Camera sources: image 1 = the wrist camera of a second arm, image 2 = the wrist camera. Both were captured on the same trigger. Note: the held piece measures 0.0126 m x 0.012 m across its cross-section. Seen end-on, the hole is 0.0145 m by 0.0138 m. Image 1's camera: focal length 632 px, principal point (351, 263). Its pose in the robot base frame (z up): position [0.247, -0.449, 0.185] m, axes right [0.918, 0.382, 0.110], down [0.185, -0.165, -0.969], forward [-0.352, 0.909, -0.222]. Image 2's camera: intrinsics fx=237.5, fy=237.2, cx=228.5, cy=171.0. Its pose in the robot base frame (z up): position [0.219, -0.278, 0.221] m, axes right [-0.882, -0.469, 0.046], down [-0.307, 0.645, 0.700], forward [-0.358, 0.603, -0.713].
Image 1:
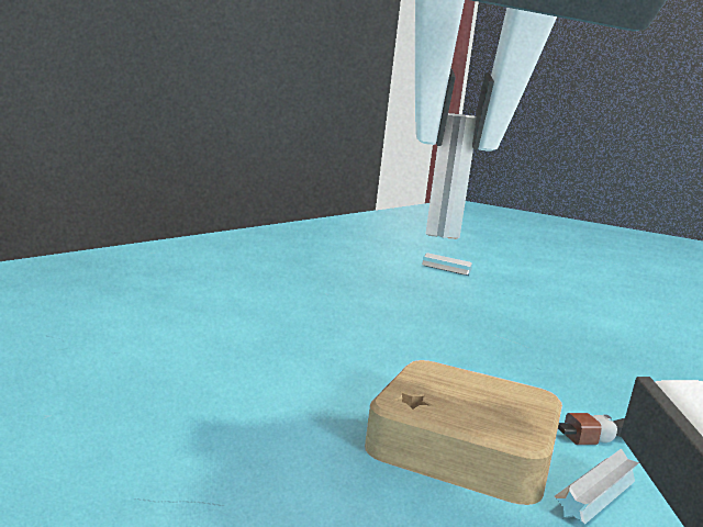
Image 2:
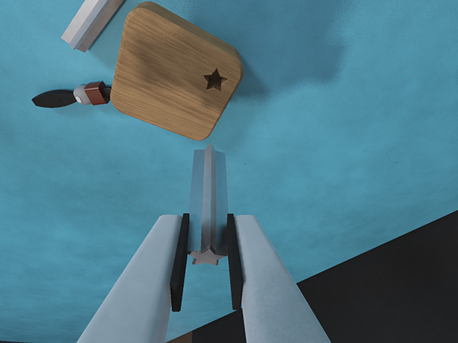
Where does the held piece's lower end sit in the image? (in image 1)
(442, 236)

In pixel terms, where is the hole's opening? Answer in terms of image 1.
(412, 399)

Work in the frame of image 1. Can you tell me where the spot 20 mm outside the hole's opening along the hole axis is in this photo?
(419, 352)

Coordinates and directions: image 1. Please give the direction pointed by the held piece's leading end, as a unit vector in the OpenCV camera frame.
[-0.11, 0.97, 0.22]

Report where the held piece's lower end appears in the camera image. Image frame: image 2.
(209, 154)

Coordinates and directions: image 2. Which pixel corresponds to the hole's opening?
(215, 81)

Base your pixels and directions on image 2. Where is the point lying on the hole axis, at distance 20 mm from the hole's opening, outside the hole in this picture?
(215, 97)

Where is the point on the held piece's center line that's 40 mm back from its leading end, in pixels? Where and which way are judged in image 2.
(207, 243)

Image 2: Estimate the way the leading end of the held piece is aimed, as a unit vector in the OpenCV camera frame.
[-0.05, -0.70, 0.71]

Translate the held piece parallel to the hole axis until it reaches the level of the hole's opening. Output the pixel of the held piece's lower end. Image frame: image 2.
(210, 84)

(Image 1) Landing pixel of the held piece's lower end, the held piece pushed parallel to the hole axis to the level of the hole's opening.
(418, 398)

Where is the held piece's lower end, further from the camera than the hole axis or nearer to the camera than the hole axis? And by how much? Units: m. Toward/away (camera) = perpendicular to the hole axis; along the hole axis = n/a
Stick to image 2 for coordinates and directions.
further, 0.0021 m

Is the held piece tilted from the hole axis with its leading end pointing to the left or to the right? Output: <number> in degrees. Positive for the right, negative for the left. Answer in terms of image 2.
0
